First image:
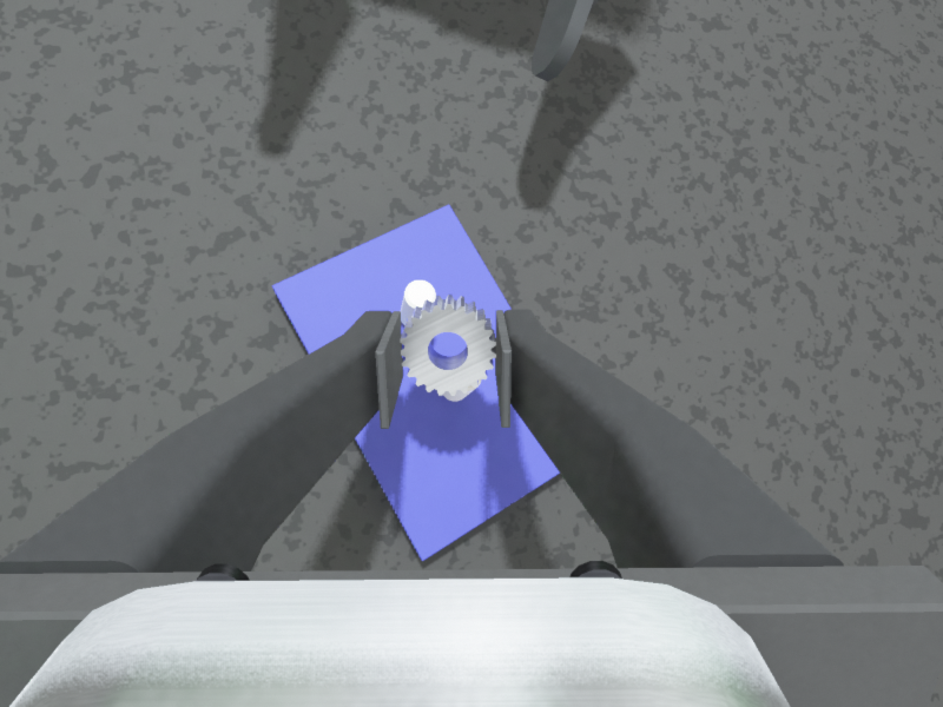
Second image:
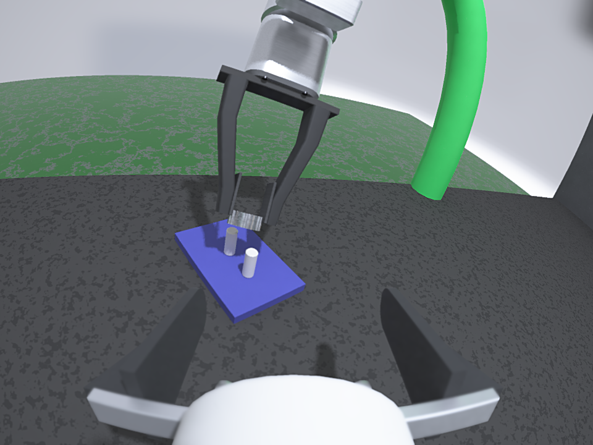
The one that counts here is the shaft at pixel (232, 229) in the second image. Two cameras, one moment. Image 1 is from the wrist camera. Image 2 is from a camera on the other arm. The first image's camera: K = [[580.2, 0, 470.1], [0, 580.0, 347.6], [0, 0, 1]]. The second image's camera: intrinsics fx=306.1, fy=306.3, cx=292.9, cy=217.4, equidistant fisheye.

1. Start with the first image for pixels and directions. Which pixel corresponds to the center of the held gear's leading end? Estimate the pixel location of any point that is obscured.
(449, 338)
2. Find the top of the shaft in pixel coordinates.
(467, 375)
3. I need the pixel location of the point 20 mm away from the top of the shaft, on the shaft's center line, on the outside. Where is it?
(480, 361)
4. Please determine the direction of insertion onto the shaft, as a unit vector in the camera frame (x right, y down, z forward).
[-0.18, 0.22, 0.96]
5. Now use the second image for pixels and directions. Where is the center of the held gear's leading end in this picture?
(243, 226)
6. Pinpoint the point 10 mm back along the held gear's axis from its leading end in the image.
(246, 214)
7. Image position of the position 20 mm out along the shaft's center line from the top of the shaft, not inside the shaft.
(235, 209)
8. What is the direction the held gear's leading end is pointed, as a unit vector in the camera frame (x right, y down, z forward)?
[-0.24, 0.97, -0.02]
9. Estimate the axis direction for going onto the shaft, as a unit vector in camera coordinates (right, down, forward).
[-0.23, 0.81, 0.54]
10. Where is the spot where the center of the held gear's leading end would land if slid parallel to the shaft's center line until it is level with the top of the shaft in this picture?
(241, 237)
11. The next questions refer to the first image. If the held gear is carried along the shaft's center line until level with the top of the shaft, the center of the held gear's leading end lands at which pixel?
(444, 346)
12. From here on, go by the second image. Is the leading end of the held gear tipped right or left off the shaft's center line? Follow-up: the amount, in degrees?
Left, 4.9°
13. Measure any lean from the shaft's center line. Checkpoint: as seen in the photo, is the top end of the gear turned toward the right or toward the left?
right
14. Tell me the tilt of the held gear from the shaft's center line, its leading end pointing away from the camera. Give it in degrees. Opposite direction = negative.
-33.7
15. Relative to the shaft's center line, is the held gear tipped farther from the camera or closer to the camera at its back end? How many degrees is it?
Farther, 33.7°
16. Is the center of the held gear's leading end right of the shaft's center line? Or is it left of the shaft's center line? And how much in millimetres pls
Right, 8.0 mm
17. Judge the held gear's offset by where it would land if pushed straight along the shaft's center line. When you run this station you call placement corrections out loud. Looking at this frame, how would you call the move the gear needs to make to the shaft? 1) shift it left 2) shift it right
1
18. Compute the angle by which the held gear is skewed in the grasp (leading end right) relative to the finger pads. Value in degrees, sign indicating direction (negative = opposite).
0.0
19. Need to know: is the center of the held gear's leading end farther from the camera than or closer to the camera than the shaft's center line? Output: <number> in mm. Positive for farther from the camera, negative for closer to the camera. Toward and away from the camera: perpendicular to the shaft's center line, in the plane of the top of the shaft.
-7.5
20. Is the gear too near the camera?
Yes
